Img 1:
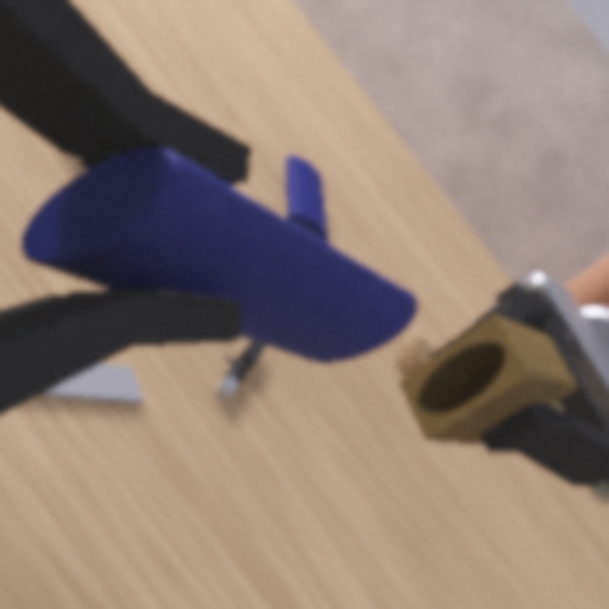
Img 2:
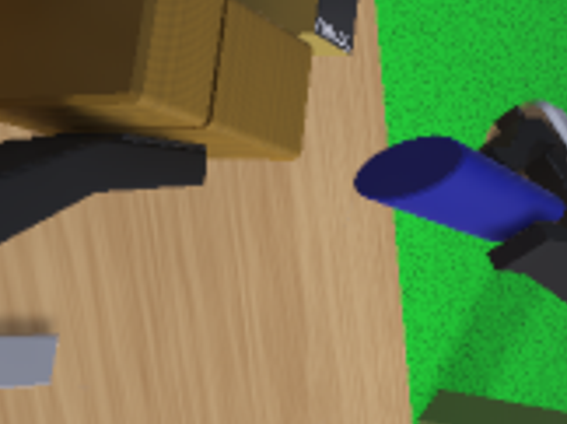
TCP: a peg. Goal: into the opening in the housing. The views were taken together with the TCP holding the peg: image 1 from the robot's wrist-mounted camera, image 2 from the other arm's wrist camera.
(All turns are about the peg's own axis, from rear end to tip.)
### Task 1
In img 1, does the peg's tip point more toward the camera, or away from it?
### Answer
away
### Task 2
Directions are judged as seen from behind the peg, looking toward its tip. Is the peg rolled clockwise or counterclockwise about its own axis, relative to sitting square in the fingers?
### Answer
counterclockwise
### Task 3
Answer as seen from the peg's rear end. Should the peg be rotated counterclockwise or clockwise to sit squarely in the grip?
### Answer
clockwise
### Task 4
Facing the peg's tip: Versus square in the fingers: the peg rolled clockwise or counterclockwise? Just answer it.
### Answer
clockwise
